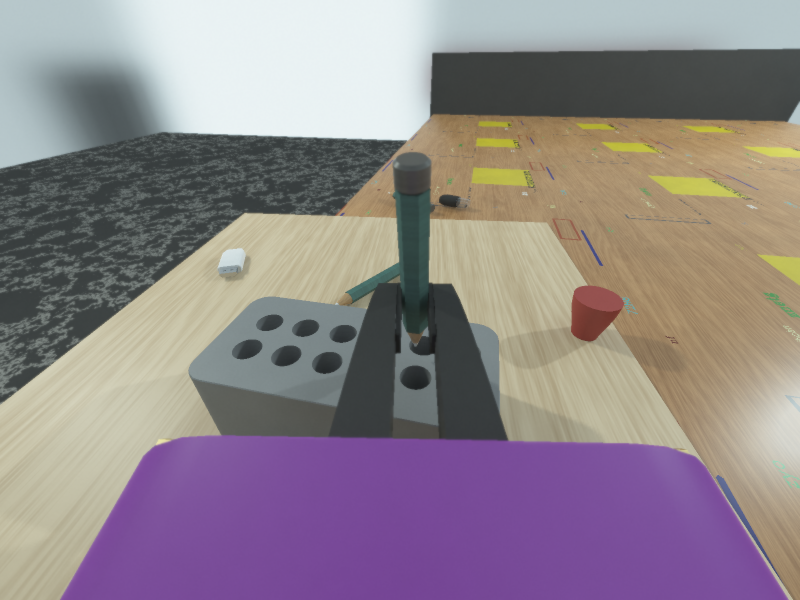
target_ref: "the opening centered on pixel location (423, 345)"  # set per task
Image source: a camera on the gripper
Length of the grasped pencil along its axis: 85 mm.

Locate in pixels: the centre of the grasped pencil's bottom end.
(415, 345)

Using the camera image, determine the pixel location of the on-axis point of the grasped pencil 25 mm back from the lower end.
(414, 308)

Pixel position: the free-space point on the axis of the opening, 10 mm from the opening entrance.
(424, 329)

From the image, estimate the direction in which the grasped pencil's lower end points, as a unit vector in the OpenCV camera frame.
[0.05, 0.69, 0.72]

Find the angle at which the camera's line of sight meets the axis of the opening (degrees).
47

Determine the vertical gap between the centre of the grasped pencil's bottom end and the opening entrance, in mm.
7

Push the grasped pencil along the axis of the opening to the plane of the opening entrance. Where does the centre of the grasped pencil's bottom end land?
(415, 356)

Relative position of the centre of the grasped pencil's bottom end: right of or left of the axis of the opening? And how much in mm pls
4 mm left

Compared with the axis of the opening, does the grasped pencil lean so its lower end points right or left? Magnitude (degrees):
1° right

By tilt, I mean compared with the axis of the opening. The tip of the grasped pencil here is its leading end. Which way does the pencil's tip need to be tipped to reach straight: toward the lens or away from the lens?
Toward the lens, by 11°.

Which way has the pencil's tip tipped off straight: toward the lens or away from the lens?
Away from the lens, by 11°.

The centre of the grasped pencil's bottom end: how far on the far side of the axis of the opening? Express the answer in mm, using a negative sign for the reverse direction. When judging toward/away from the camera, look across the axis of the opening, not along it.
-7

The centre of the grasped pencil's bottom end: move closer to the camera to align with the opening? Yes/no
no

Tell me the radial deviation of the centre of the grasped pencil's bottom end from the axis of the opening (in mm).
8
